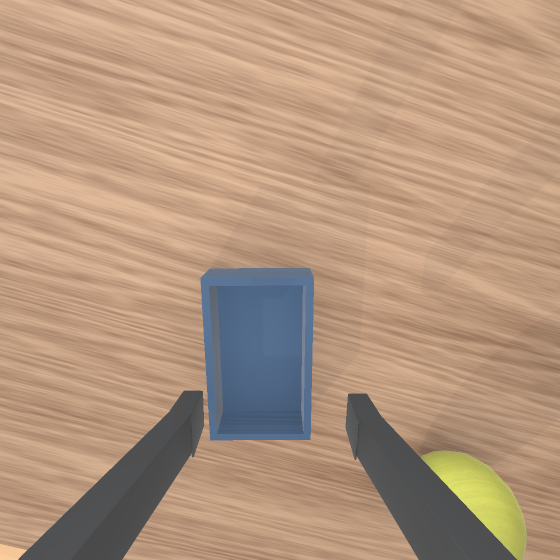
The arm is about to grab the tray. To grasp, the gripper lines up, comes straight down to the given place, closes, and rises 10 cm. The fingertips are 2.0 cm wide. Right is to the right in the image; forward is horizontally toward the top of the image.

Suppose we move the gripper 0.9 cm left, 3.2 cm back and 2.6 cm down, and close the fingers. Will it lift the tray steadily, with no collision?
Yes

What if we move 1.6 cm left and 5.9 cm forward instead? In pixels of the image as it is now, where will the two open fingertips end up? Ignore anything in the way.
[161, 295] and [317, 298]

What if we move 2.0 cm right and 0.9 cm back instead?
[243, 424] and [384, 426]

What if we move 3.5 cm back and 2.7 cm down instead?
[216, 431] and [335, 433]
